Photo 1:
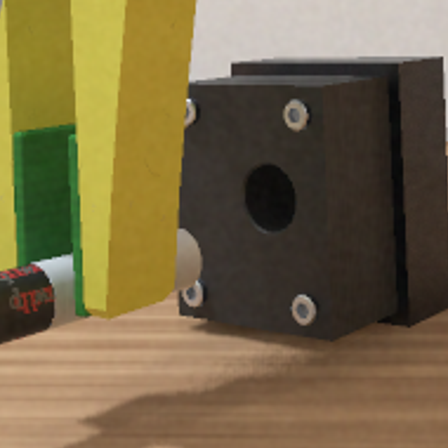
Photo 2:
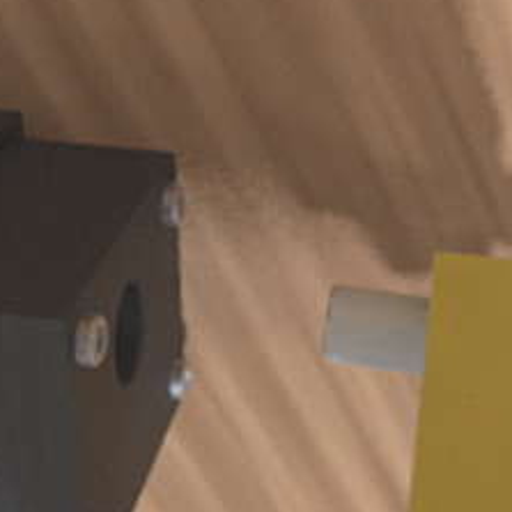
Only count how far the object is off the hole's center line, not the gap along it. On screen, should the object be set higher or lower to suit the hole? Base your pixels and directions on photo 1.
higher
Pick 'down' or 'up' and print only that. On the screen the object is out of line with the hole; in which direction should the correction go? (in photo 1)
up
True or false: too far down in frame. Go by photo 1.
True
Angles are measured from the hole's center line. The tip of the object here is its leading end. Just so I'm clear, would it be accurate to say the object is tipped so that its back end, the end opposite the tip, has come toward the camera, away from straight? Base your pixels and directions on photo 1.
No
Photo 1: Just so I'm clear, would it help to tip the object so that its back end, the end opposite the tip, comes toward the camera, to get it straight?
Yes
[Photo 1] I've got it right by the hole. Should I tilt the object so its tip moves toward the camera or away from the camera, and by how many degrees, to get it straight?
Tip away from the camera, 4°
